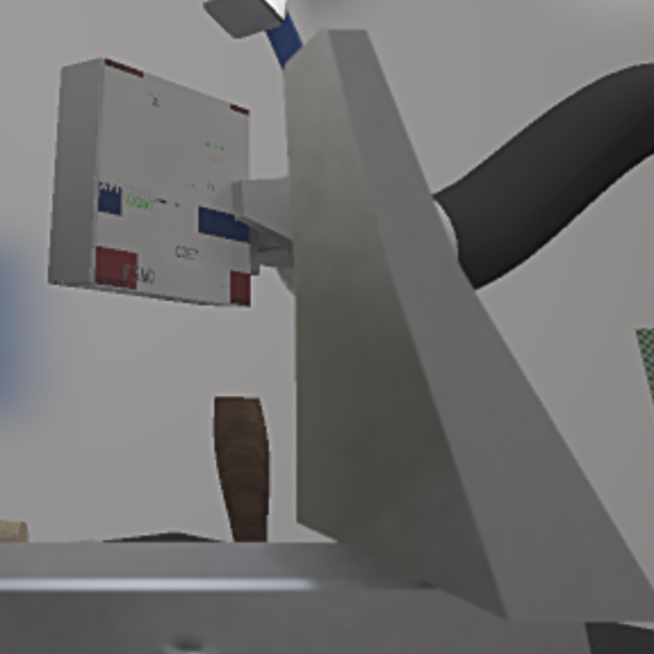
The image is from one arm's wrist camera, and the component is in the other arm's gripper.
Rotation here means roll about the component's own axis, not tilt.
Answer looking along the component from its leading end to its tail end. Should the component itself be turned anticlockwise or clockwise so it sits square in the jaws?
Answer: anticlockwise

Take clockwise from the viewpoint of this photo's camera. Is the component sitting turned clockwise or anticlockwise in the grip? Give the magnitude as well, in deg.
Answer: clockwise, 5°
